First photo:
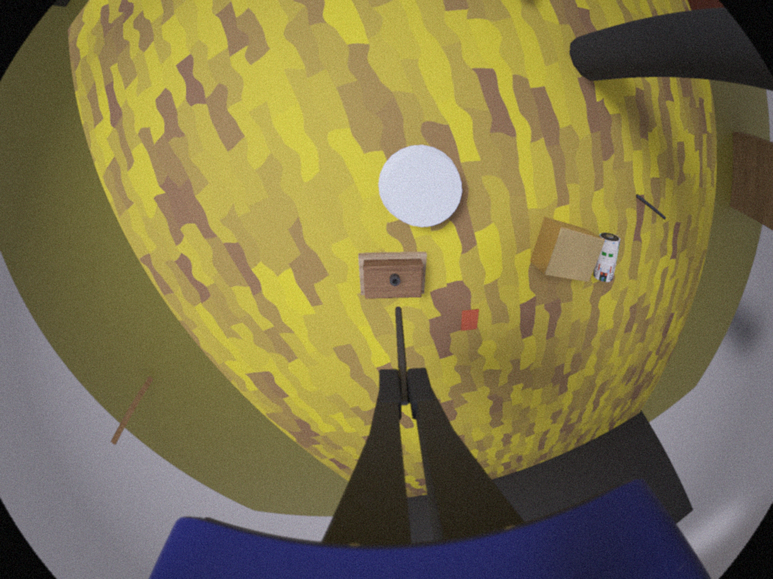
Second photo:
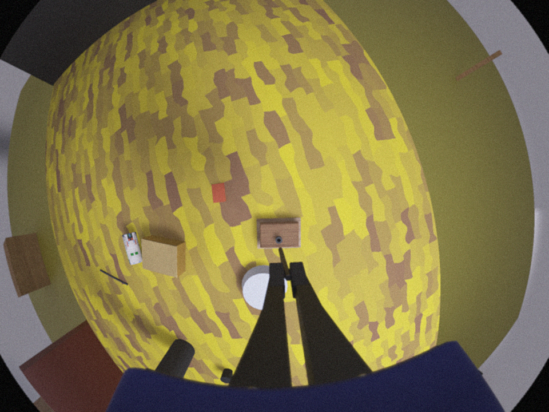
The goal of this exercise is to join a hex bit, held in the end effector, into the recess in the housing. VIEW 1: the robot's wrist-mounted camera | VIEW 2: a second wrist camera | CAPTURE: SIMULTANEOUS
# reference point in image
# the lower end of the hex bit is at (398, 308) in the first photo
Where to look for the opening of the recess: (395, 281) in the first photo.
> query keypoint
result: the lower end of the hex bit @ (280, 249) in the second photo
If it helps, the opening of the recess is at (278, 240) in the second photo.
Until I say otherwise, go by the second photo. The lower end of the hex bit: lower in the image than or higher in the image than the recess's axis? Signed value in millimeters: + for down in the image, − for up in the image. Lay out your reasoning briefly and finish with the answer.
Leading end at (280, 249), recess at (278, 240)
Gap along the axis ≈ 41.3 mm
Pushed straight in, it lands at (278, 241)
Its miss has a component of 0.8 px down in the image
Scale that way ≈ 0.76 px/mm
Offset = 0.8 / 0.76 = 1.1 mm
Final answer: 1.1
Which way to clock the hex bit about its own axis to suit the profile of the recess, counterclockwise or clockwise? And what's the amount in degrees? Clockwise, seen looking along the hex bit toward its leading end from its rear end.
Unclear from this view: somewhere between 13 degrees clockwise and 33 degrees counterclockwise. I'd look again from closer, or from another side.
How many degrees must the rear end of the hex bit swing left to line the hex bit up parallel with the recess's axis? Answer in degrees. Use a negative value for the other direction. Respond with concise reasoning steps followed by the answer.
Leading end at (280, 249)
50 mm back along its center line: (284, 263)
If it were straight, that would be at (283, 264)
The difference has a component of 1.1 px right
At about 1.21 px/mm, that's 1.1 / 1.21 = 0.9 mm
Its rear end leans asin(0.9 / 50) = 1° that way, so its leading end points left
Final answer: 1
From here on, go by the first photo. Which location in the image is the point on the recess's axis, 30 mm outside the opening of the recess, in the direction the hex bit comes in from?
(397, 301)
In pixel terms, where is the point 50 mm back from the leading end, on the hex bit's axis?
(401, 358)
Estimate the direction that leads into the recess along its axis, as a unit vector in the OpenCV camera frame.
[-0.03, -0.52, 0.86]
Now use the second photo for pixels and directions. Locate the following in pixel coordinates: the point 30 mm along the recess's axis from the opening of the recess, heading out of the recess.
(279, 245)
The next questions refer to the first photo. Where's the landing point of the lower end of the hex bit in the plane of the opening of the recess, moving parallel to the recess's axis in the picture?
(395, 280)
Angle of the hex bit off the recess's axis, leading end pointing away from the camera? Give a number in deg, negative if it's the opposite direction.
0
